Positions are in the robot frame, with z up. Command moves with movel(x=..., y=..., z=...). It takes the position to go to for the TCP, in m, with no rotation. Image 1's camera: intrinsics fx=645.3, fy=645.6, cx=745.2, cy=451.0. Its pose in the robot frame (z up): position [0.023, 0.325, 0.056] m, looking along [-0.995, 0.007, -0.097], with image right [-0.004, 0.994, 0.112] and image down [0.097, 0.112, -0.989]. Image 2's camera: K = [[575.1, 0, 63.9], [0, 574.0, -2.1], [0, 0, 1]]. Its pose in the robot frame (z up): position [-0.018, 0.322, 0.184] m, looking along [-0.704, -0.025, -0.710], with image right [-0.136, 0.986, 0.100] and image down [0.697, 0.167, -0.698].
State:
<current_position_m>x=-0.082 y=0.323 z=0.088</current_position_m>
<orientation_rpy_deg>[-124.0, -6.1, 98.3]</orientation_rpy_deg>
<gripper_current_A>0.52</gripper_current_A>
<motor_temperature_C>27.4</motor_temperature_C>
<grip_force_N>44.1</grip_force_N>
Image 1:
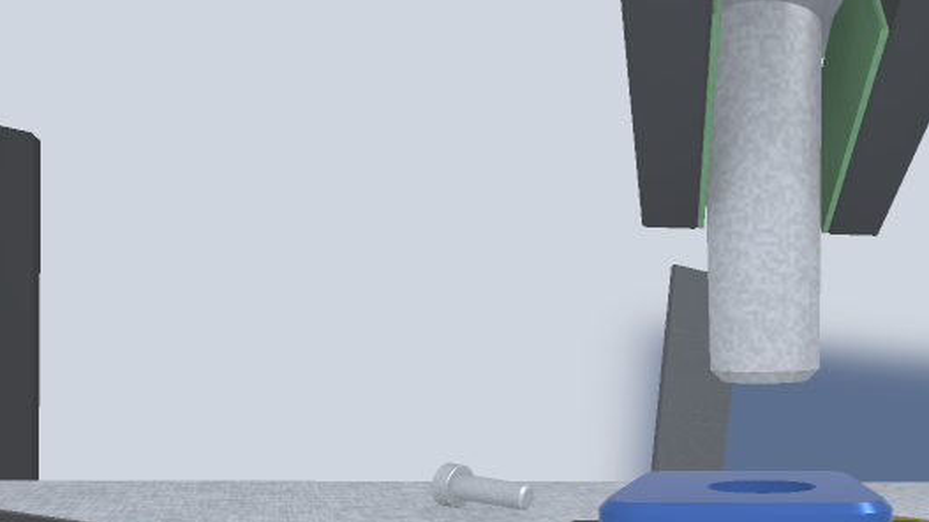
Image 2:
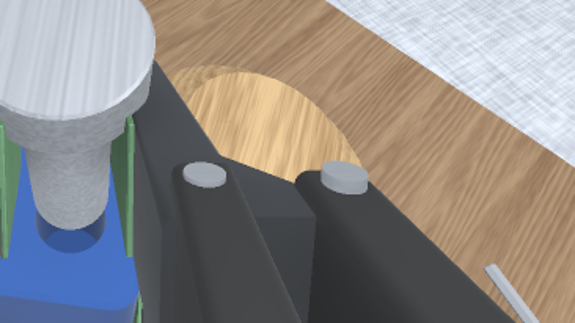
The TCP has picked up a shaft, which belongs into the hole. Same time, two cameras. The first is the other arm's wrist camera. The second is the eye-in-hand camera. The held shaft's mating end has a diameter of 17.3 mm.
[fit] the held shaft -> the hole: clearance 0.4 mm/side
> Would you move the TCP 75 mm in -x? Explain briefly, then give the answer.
Now at x=-0.082 y=0.323 z=0.088
Move by x=-0.075 y=0.000 z=0.000
x: -0.082 - 0.075 = -0.157
y: 0.323 + 0.000 = 0.323
z: 0.088 + 0.000 = 0.088
Answer: movel(x=-0.157, y=0.323, z=0.088)
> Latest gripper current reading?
0.52 A
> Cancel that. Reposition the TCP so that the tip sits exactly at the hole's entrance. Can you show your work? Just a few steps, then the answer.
Now at x=-0.082 y=0.323 z=0.088
Move by x=-0.002 y=0.001 z=-0.017
x: -0.082 - 0.002 = -0.084
y: 0.323 + 0.001 = 0.324
z: 0.088 - 0.017 = 0.071
Answer: movel(x=-0.084, y=0.324, z=0.071)
